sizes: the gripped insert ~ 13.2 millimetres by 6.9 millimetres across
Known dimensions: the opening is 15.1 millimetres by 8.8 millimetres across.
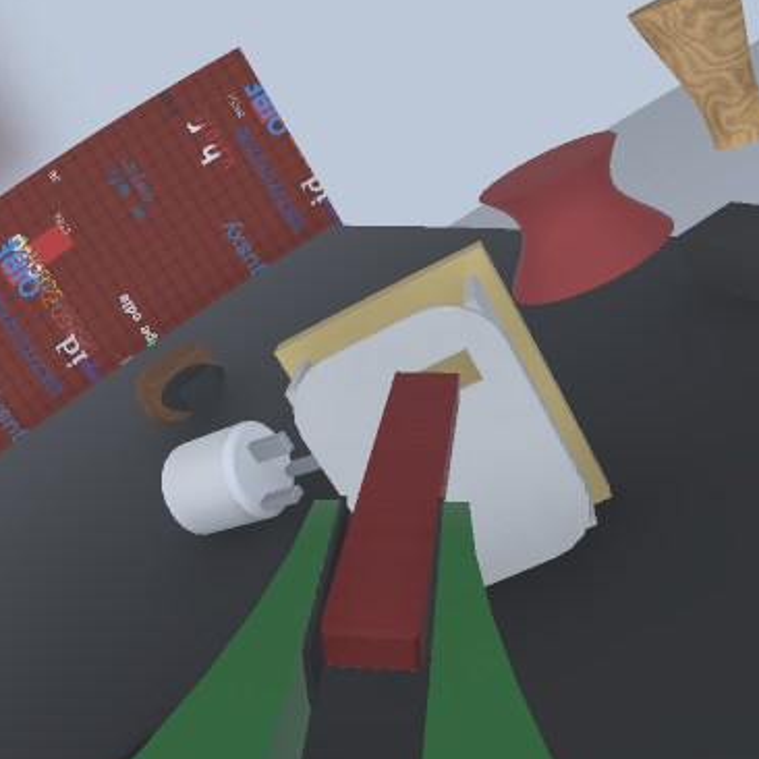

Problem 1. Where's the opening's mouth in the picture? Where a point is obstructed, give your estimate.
(446, 378)

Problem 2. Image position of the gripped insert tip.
(427, 386)

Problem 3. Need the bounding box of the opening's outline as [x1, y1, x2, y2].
[409, 350, 483, 407]

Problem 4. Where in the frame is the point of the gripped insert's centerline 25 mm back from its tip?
(415, 443)

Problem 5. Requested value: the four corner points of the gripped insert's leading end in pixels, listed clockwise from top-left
(399, 373), (455, 374), (455, 398), (400, 396)

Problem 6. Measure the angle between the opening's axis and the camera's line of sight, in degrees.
24 degrees

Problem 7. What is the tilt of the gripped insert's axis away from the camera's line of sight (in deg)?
26 degrees

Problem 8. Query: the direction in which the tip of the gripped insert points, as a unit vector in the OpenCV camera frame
[0.06, -0.45, 0.89]

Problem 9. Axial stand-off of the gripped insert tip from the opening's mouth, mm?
23.0 mm

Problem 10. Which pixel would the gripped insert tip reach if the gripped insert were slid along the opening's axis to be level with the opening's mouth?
(433, 345)

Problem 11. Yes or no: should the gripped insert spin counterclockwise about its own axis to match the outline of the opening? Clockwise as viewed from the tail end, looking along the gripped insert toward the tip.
Yes

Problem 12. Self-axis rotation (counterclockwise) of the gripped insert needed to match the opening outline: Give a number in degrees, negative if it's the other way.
28

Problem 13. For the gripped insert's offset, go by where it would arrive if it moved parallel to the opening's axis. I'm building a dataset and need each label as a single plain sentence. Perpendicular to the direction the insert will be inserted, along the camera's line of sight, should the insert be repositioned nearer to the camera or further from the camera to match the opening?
It should be repositioned further from the camera.

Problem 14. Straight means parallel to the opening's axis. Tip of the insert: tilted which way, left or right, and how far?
2° to the right
